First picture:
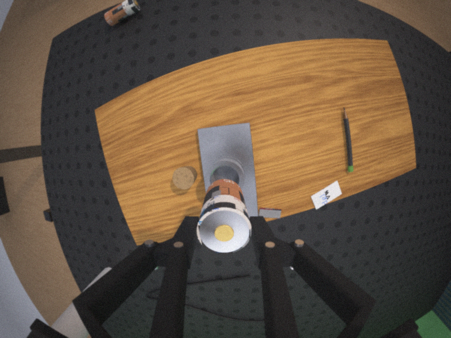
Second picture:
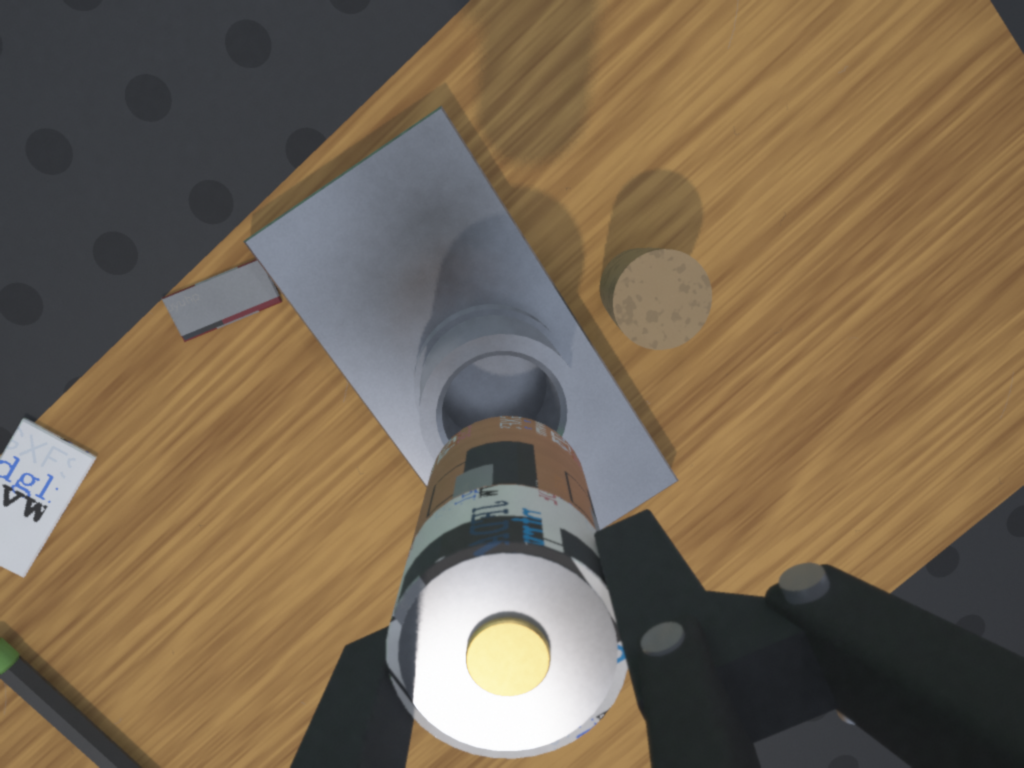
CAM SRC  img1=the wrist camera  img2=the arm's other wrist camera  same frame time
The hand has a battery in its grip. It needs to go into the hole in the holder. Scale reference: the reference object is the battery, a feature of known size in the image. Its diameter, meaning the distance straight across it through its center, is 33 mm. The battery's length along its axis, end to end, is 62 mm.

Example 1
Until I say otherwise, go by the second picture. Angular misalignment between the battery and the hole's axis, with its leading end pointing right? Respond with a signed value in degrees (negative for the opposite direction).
5

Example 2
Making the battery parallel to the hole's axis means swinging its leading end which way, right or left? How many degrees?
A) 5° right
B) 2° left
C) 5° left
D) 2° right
C

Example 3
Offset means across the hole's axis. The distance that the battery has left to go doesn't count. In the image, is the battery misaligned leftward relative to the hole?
Yes

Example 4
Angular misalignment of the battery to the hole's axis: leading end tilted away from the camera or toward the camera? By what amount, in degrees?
away, 3°

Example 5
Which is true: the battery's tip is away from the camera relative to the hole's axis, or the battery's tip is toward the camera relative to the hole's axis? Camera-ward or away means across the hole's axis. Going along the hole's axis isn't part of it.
toward

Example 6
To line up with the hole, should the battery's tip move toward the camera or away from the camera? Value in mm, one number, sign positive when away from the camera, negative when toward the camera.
2
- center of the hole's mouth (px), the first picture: (225, 180)
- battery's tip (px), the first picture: (224, 196)
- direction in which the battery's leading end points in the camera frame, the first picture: [0.00, -0.23, 0.97]
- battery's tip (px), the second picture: (507, 491)
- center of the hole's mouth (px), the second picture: (502, 415)
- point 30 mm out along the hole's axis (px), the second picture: (513, 450)
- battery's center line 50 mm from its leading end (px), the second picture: (507, 613)
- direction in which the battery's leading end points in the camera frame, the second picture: [0.00, -0.23, 0.97]
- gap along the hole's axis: 57 mm
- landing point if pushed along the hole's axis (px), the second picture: (487, 412)
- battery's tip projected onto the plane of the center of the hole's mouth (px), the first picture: (227, 182)
